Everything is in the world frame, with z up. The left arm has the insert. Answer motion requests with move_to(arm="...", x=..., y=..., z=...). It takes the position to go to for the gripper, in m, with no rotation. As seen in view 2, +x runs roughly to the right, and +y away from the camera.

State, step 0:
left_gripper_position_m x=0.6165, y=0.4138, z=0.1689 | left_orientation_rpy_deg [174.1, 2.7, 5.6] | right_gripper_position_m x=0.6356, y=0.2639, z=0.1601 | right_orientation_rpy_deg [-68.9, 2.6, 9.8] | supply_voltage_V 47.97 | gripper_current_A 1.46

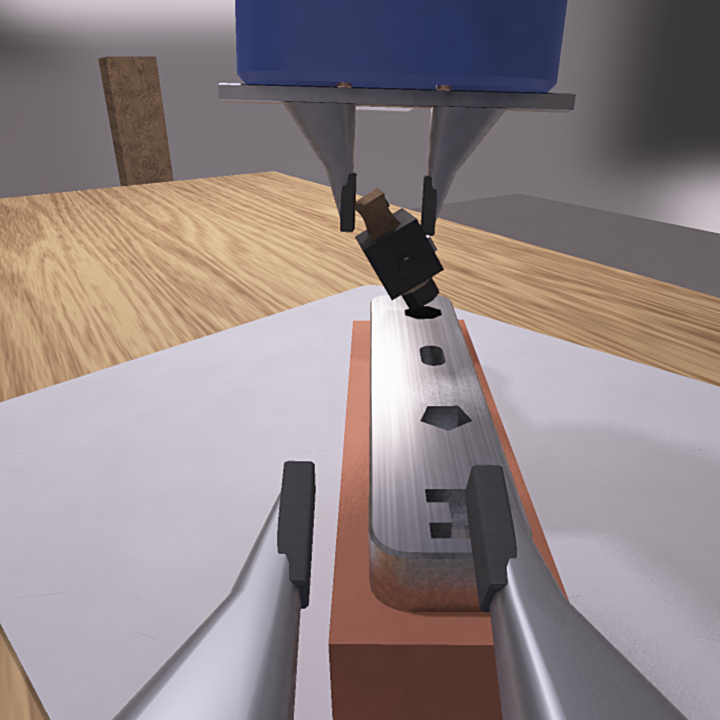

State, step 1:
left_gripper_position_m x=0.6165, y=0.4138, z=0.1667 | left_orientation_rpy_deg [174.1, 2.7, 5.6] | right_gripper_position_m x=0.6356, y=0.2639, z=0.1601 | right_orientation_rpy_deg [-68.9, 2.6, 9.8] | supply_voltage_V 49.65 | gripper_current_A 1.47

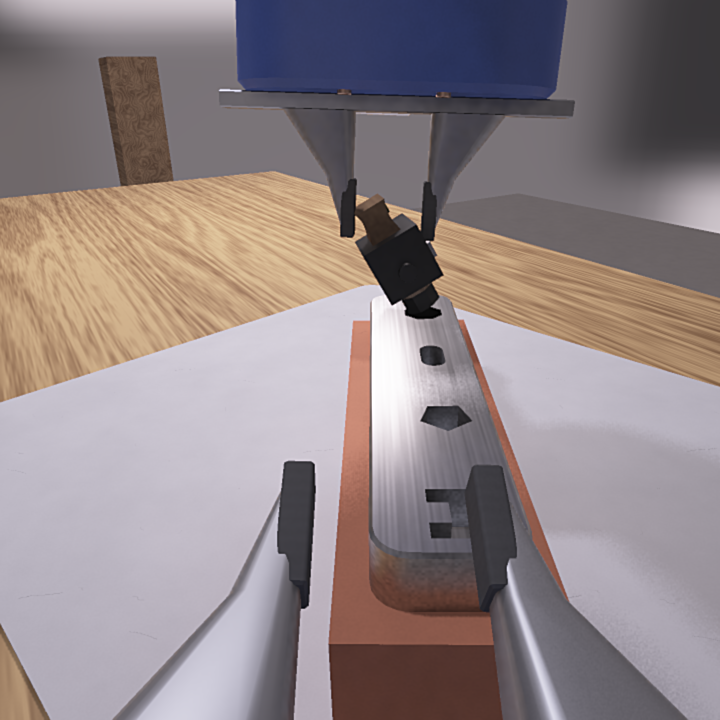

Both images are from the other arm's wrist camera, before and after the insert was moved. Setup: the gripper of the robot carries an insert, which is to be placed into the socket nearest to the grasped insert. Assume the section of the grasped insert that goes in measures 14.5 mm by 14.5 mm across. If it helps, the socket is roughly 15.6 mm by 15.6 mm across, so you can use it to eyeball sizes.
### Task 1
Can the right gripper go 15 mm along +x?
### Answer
move_to(arm="right", x=0.6506, y=0.2639, z=0.1601)

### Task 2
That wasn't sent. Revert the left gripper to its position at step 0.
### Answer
move_to(arm="left", x=0.6165, y=0.4138, z=0.1689)
